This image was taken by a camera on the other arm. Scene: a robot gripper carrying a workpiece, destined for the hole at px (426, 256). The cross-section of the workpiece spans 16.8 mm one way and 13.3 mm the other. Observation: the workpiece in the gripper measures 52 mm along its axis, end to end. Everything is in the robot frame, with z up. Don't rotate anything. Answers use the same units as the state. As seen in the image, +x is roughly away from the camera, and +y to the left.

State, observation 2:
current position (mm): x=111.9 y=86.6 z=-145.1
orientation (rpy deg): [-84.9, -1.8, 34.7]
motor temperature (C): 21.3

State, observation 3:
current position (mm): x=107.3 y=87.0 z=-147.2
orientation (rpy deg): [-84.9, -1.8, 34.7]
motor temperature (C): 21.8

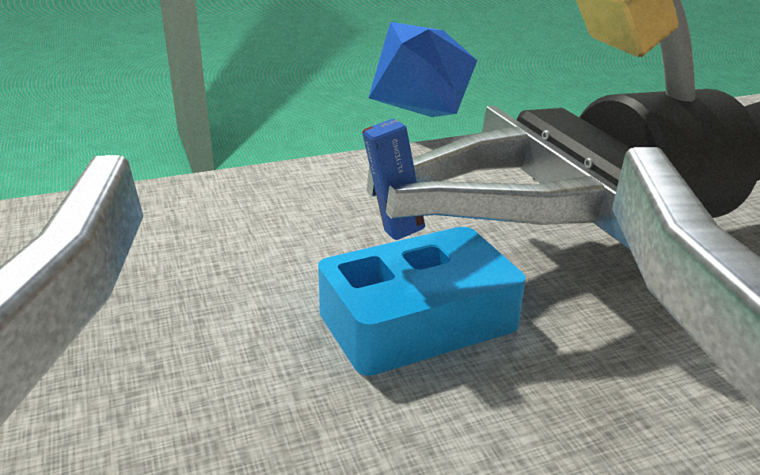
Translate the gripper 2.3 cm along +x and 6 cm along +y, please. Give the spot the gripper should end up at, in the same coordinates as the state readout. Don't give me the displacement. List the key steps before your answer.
Now at x=107.3 y=87.0 z=-147.2
Move by x=23.0 y=60.0 z=0.0
x: 107.3 + 23.0 = 130.3
y: 87.0 + 60.0 = 147.0
z: -147.2 + 0.0 = -147.2
=> x=130.3 y=147.0 z=-147.2
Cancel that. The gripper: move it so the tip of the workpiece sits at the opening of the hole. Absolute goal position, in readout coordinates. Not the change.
x=114.1 y=76.9 z=-165.1
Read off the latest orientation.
[-84.9, -1.8, 34.7]
